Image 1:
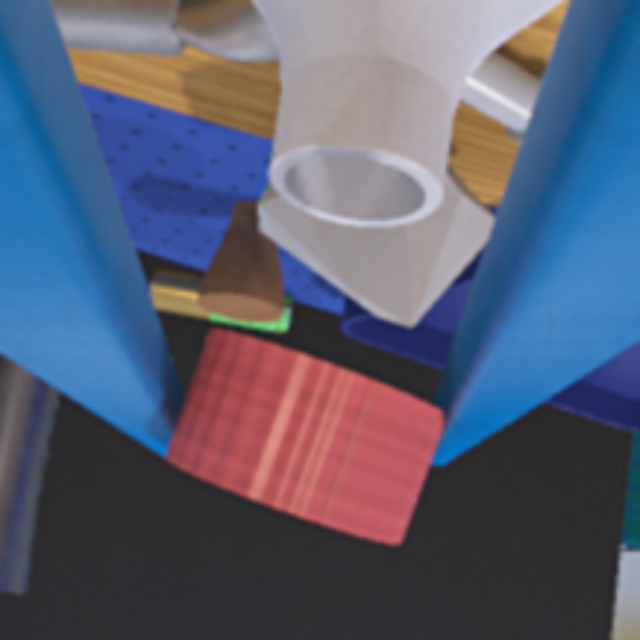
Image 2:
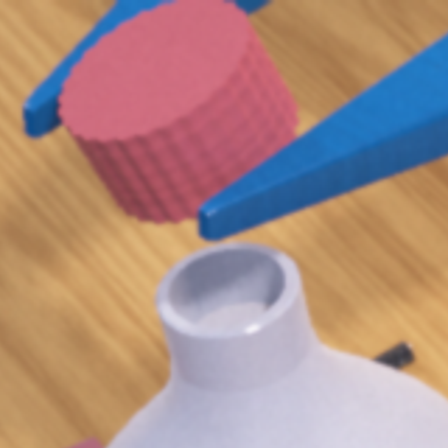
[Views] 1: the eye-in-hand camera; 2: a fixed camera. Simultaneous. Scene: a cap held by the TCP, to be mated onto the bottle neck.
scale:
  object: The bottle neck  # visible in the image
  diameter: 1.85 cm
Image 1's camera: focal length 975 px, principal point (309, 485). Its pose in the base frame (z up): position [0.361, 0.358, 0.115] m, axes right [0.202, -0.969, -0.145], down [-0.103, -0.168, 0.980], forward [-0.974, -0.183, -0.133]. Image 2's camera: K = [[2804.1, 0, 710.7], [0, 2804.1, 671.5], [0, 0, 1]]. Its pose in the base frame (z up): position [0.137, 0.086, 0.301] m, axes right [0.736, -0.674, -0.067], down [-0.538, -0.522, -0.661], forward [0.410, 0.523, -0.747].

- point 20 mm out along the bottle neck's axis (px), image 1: (327, 374)
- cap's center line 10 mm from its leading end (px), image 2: (167, 90)
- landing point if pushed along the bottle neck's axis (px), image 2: (237, 279)
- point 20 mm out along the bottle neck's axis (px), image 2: (194, 162)
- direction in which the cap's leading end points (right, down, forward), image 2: [0.33, 0.61, 0.72]
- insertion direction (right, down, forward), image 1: [0.14, -0.98, 0.13]
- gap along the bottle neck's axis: 20 mm
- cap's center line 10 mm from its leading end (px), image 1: (295, 466)
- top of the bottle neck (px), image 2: (227, 287)
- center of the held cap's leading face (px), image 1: (329, 373)
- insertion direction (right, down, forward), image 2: [0.07, 0.66, 0.75]
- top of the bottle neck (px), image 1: (354, 190)
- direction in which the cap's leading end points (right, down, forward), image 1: [0.34, -0.94, -0.05]
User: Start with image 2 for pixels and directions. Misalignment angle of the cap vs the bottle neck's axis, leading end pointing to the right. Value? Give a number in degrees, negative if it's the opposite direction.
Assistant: 15
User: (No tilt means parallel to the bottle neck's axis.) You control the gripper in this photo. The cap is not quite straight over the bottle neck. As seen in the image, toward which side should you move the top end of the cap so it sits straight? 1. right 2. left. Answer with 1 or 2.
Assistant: 1
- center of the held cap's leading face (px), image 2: (205, 152)
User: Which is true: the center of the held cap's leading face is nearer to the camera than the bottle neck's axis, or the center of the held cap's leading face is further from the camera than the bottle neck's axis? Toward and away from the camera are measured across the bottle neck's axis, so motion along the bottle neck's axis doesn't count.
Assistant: further
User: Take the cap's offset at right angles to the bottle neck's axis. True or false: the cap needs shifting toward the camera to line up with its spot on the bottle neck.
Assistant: True
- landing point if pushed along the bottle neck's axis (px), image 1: (357, 183)
